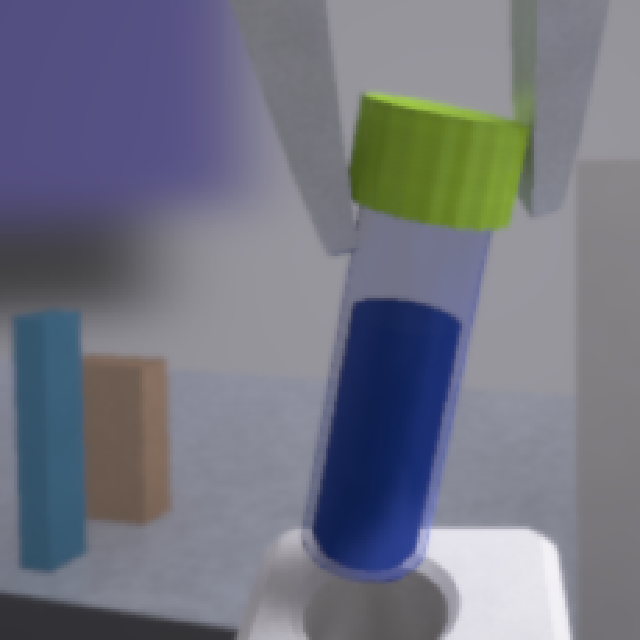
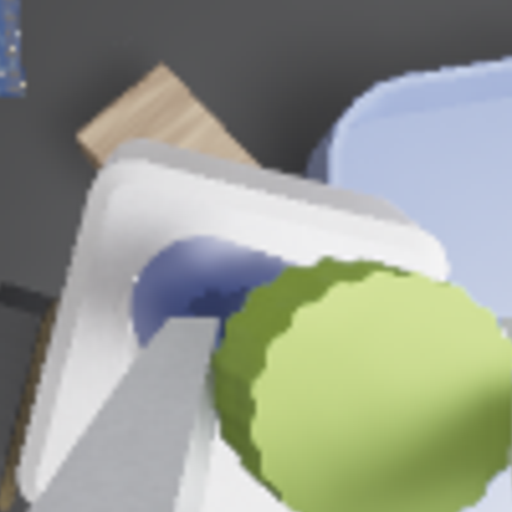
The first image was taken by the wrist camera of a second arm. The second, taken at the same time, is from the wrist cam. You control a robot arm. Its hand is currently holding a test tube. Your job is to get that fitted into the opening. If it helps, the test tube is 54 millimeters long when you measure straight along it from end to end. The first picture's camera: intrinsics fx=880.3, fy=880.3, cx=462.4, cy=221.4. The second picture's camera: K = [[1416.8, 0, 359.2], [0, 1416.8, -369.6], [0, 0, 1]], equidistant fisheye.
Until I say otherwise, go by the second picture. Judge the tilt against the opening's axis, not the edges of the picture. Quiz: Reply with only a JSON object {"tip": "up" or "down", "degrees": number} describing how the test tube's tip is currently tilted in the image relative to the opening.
{"tip": "down", "degrees": 4}

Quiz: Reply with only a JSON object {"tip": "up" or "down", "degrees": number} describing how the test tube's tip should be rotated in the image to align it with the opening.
{"tip": "up", "degrees": 4}

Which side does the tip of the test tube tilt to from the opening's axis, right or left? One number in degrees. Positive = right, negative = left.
-12

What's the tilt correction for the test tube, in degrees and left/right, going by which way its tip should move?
12° right

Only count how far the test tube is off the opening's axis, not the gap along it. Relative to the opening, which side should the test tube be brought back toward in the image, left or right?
Right

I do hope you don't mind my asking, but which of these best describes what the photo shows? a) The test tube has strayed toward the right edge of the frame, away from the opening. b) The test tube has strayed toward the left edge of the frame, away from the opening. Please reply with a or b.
b

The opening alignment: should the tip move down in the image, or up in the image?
Down
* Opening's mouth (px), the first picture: [375, 603]
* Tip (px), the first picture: [362, 548]
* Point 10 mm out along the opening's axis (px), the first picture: [373, 531]
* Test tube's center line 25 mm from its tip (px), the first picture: [399, 354]
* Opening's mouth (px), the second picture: [210, 337]
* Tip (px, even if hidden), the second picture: [203, 307]
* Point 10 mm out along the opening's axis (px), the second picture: [212, 359]
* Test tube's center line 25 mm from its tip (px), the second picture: [271, 345]
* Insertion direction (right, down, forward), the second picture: [-0.12, 0.27, 0.95]
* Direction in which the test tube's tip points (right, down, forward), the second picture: [-0.33, 0.32, 0.89]
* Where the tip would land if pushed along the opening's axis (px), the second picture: [202, 299]
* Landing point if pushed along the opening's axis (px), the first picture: [363, 580]

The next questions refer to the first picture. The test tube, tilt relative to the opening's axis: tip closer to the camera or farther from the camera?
Closer

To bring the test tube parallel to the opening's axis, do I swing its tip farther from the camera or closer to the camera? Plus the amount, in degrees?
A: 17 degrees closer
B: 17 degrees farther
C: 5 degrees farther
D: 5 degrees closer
C
